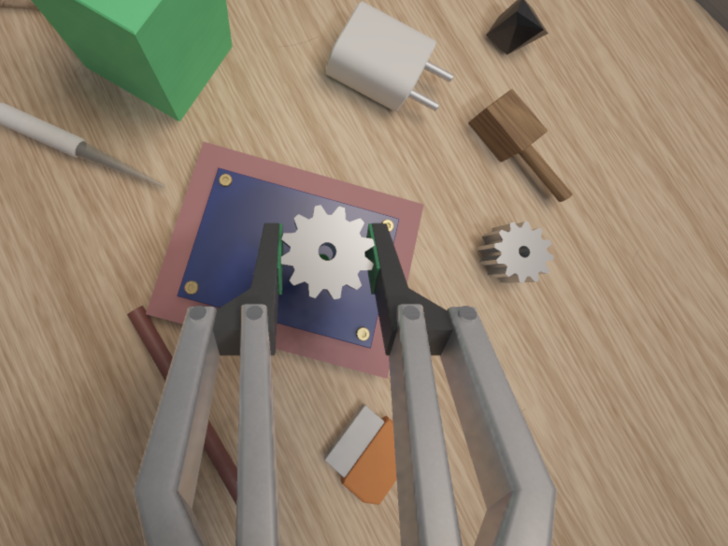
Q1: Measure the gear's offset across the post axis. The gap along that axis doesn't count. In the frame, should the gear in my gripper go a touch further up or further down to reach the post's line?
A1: down
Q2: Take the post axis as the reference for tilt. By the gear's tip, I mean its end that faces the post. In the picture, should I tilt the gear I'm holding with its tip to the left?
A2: Yes
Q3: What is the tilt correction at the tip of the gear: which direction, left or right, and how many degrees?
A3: Left, 5°
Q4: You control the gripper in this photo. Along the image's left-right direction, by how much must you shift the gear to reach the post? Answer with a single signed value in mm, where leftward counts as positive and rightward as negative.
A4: -0.6 mm
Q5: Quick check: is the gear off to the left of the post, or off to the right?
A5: It's off to the left.
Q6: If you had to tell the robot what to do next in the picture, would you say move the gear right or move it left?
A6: I'd say move it right.
